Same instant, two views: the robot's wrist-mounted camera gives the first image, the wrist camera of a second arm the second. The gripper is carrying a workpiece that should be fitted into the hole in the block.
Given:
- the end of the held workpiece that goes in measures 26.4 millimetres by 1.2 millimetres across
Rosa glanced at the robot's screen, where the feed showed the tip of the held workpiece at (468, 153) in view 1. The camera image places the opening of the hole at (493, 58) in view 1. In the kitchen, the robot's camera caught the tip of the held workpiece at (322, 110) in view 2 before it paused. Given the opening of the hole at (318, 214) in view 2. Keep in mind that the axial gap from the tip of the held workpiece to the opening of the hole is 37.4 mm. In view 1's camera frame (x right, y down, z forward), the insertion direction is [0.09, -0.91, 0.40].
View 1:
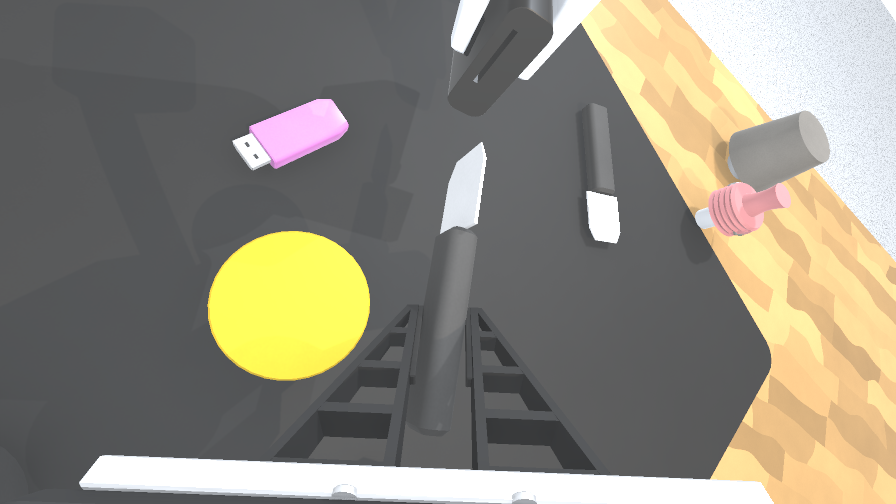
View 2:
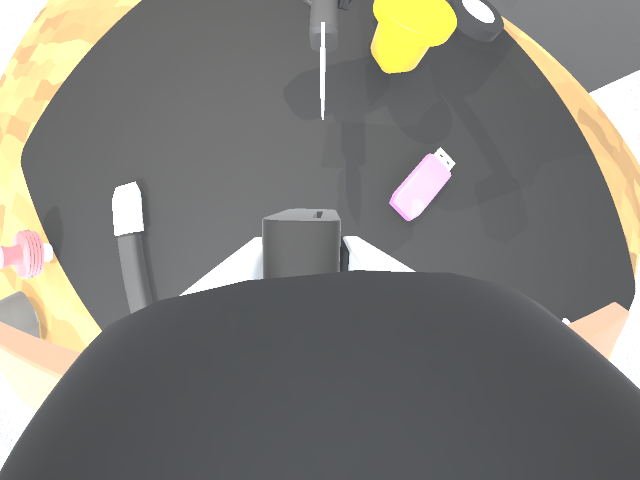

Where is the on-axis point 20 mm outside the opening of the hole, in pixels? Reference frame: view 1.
(491, 96)
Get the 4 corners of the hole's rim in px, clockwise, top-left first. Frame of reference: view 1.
(513, 29), (518, 32), (477, 83), (473, 80)
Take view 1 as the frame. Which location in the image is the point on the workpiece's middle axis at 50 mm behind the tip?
(449, 278)
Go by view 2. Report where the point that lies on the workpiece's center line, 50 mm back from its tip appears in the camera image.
(324, 16)
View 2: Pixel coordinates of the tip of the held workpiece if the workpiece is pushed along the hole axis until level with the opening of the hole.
(319, 211)
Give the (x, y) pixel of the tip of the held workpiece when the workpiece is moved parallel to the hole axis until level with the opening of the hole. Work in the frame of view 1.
(475, 81)
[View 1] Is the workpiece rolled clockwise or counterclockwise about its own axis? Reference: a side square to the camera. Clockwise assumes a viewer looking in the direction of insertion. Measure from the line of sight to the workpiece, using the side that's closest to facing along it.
Clockwise
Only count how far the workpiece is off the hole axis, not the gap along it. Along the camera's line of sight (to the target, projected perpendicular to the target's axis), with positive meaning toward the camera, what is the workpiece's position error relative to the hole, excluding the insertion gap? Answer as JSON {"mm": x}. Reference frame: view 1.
{"mm": -11.8}
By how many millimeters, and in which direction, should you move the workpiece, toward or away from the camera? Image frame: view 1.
11.8 mm toward the camera
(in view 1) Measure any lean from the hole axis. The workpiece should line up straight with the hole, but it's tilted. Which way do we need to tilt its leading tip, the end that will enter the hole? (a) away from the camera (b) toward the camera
a
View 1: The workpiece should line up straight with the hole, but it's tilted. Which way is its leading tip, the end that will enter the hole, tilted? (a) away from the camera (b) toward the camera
b
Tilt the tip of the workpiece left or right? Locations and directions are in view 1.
Left
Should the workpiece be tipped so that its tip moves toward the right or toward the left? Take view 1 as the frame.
Its tip should move toward the left.
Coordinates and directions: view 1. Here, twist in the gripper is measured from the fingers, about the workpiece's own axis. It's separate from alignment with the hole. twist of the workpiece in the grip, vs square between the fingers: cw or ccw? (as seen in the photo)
cw
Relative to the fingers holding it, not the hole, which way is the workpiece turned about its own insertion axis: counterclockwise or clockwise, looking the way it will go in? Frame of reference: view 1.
Clockwise
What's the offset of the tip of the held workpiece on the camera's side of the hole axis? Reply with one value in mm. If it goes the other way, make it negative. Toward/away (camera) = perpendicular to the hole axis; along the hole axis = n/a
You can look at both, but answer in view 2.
-13.6
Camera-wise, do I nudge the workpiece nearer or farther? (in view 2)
nearer
